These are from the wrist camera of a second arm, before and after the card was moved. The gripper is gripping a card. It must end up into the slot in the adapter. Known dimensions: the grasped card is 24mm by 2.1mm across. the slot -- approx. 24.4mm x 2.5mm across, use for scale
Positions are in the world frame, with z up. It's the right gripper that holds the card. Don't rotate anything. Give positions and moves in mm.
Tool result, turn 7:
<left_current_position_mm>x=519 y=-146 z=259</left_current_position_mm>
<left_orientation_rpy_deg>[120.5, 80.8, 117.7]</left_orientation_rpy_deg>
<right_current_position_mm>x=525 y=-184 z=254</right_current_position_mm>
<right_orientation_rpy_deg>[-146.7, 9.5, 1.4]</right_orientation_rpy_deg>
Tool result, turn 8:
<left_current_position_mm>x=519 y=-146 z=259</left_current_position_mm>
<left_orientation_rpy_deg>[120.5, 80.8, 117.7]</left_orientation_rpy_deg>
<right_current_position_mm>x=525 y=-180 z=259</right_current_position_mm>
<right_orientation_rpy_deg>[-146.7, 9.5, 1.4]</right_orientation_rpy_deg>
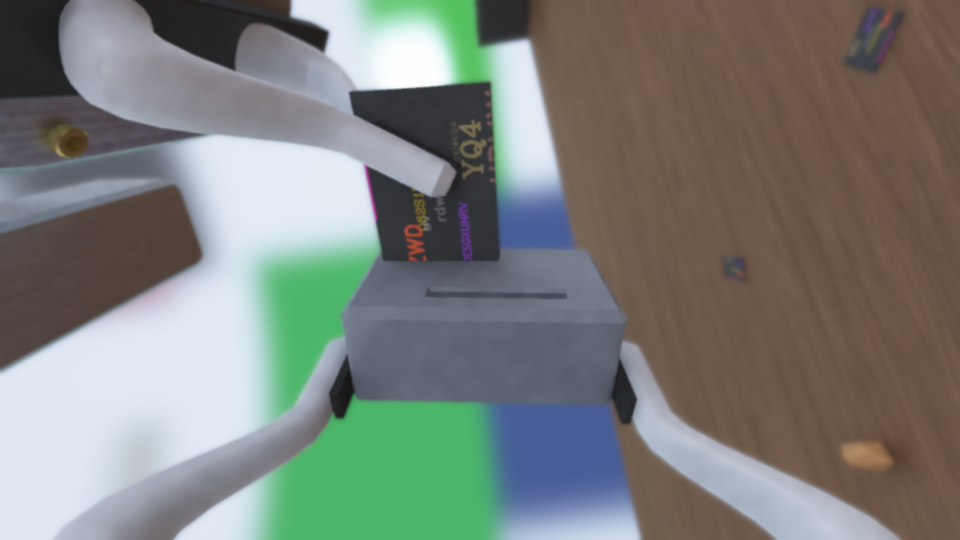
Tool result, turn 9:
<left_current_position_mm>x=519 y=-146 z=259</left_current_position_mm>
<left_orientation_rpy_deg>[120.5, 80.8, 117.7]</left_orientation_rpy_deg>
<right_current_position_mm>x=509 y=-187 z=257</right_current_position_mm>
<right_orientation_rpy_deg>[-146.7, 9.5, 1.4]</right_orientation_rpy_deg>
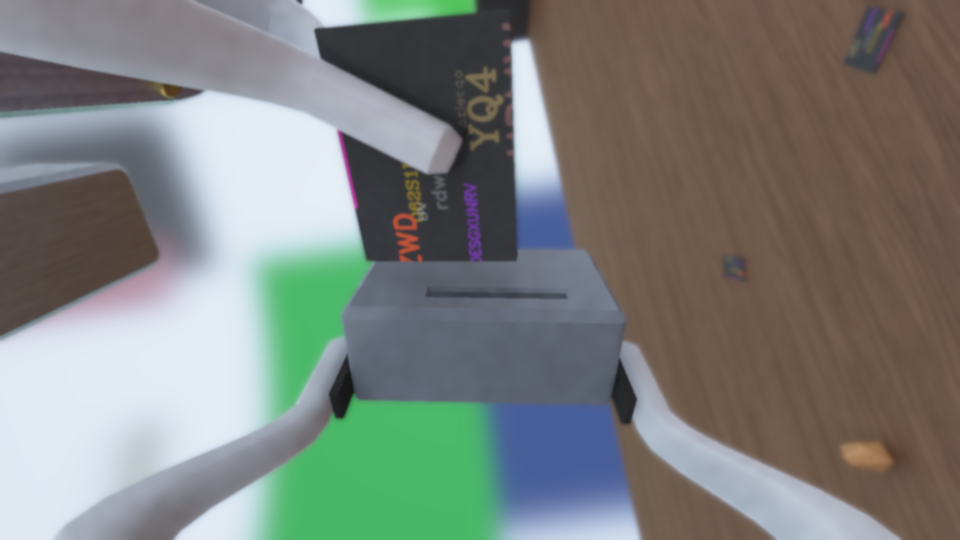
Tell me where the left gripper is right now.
x=519 y=-146 z=259
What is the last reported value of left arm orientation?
[120.5, 80.8, 117.7]
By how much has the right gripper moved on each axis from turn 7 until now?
x=-16 y=-3 z=3
